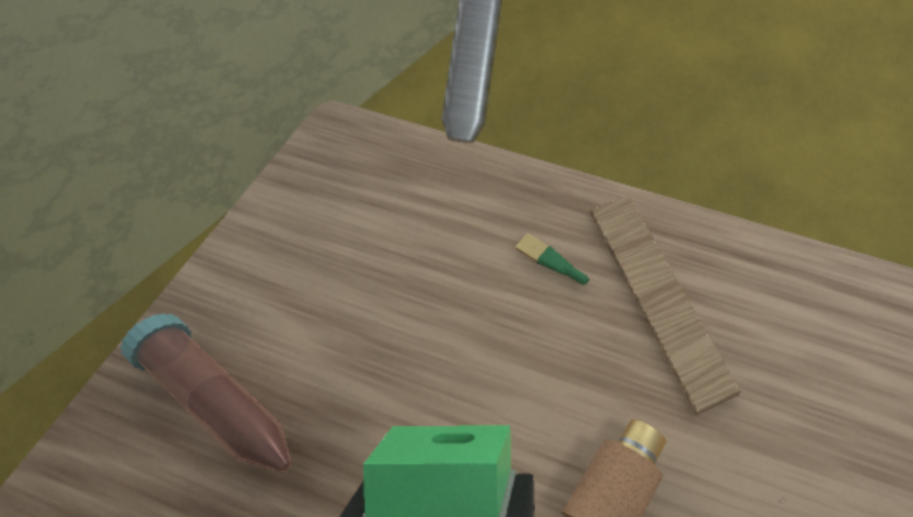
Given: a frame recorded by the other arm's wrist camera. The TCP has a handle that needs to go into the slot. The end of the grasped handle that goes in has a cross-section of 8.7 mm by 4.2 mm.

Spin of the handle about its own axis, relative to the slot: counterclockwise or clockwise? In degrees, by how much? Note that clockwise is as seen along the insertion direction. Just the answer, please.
counterclockwise, 5.3 deg
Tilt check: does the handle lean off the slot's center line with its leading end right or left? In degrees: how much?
left, 9.0 deg
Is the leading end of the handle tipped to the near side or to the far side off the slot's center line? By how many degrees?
near side, 14.0 deg
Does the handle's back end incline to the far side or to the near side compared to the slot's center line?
far side
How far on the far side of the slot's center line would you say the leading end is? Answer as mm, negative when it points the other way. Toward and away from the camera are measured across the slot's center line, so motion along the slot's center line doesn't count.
-12.5
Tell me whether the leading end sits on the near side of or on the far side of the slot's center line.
near side
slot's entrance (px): (453, 438)
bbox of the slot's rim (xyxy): [431, 433, 475, 443]
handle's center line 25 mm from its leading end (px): (477, 25)
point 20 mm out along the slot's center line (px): (451, 355)
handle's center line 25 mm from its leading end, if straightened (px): (457, 13)
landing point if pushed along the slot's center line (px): (468, 461)
